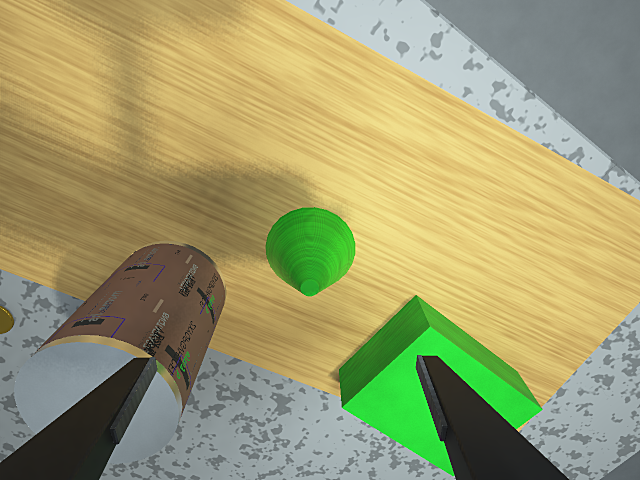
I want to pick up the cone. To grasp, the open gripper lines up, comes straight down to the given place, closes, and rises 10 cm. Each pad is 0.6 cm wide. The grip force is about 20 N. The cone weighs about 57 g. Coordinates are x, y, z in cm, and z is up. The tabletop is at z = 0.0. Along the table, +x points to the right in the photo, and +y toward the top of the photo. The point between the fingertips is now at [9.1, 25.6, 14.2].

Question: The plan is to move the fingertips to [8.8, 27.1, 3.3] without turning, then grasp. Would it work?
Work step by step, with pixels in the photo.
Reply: Open fingertips: [216, 214] and [370, 213]
Their height above the table: 3.3 cm
Way in: clear.
Between the pads: nothing. They close 2.1 cm to the side of it.
Answer: No.

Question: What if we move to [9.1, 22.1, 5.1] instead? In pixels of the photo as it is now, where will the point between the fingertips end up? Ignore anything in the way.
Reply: [298, 304]

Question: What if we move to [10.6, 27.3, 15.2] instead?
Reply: [331, 340]

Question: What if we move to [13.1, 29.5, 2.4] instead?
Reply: [367, 169]

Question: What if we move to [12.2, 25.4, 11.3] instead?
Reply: [368, 318]

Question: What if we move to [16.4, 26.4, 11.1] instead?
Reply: [471, 294]

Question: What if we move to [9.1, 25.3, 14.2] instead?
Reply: [287, 368]

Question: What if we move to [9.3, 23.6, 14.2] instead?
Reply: [295, 408]

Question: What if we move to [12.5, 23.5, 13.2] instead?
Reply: [378, 387]
